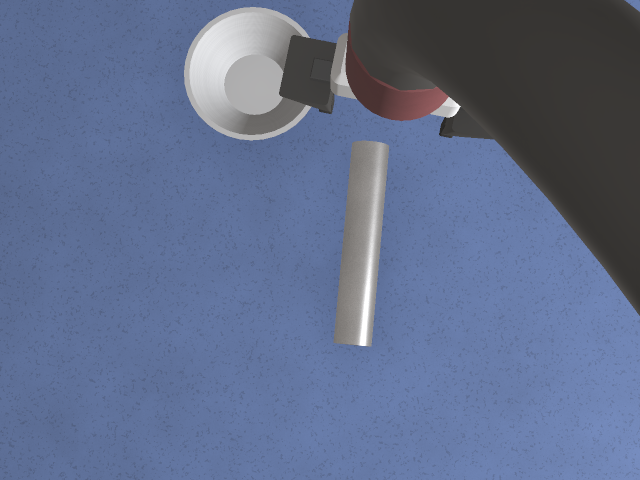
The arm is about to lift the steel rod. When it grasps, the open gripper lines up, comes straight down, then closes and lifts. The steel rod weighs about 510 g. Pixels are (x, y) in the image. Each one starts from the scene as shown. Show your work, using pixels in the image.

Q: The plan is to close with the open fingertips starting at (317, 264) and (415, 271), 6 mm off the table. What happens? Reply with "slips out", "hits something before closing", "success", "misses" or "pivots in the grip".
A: Way in: clear.
The fingers overlap it by 19 mm from their tips.
Width at the pads: 24 mm
Once gripped, the pads press on it head-on.
Weight: about 510 g
Center of mass: (361, 243), 15 mm horizontally from the middle of where it's gripped
The pads can hold that.
Answer: success

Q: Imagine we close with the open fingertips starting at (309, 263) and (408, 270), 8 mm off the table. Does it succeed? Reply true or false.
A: Way in: clear.
The fingers overlap it by 17 mm from their tips.
Width at the pads: 24 mm
Once gripped, the pads press on it head-on.
Weight: about 510 g
Center of mass: (361, 243), 15 mm horizontally from the middle of where it's gripped
The pads can hold that.
Answer: true

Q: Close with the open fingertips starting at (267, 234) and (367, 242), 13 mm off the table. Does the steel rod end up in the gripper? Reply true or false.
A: Way in: a finger hits the steel rod at (369, 236).
Answer: false

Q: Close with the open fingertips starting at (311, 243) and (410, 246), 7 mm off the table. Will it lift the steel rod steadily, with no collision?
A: Way in: clear.
The fingers overlap it by 18 mm from their tips.
Width at the pads: 24 mm
Once gripped, the pads press on it head-on.
Weight: about 510 g
Center of mass: (361, 243), 1 mm horizontally from the middle of where it's gripped
The pads can hold that.
Answer: Yes.

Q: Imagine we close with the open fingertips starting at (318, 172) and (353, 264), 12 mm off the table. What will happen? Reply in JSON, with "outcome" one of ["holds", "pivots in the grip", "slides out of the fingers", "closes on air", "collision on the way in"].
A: Way in: a finger hits the steel rod at (360, 262).
Answer: {"outcome": "collision on the way in"}
